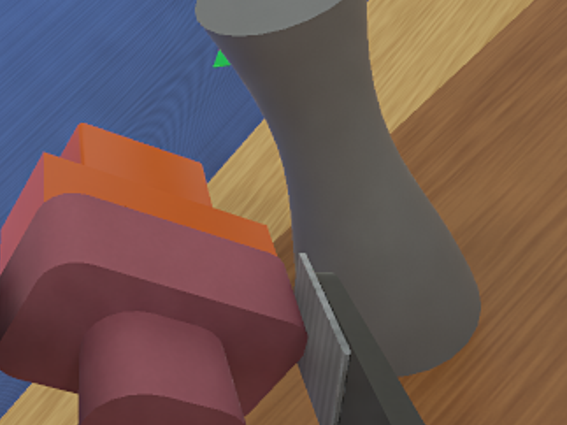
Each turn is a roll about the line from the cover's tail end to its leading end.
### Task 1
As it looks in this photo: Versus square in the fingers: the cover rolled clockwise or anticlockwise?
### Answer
Clockwise

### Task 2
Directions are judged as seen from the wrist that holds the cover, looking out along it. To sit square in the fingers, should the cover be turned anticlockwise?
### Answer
Yes

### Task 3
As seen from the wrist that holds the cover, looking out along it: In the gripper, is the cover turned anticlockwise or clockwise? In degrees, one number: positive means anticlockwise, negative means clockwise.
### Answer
-24

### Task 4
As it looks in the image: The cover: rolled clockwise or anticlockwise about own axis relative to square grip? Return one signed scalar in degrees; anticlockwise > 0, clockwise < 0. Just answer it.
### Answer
-24
